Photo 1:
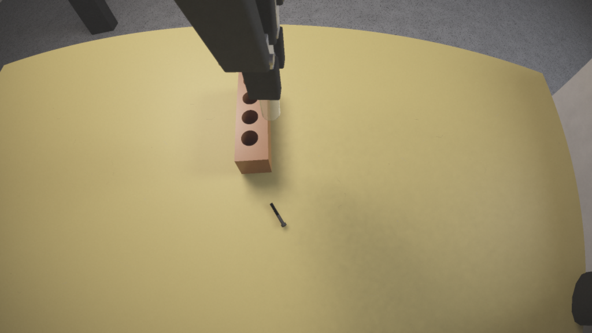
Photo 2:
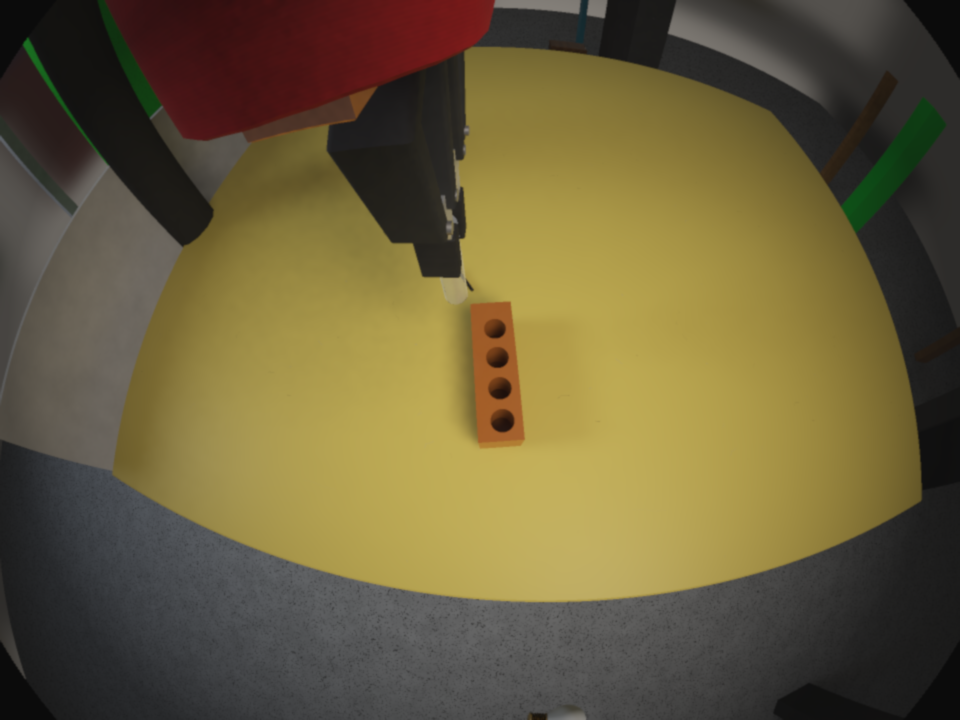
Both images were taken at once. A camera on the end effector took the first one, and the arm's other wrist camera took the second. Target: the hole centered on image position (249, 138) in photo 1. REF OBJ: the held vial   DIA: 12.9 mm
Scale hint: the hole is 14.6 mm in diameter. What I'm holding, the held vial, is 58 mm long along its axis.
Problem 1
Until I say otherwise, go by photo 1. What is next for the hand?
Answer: Shift the held vial 20 mm to the left and 7 mm away from the viewer. Then push it straight in.

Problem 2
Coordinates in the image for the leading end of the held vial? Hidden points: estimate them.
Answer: (271, 113)

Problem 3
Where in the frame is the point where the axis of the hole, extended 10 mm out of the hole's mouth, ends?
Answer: (247, 132)

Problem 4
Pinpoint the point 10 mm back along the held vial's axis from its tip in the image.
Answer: (270, 105)

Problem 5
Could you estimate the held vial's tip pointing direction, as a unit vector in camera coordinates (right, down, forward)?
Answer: [0.00, 0.35, 0.94]

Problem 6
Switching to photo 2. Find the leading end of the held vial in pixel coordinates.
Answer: (456, 295)

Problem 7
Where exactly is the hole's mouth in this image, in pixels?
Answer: (494, 328)

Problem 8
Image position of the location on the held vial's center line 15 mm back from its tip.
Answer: (453, 280)

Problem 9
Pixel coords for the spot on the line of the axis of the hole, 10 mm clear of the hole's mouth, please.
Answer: (495, 321)

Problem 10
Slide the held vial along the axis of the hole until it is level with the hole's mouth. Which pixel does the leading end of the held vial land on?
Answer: (462, 327)

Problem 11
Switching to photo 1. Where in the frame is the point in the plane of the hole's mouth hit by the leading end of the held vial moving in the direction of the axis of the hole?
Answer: (275, 139)
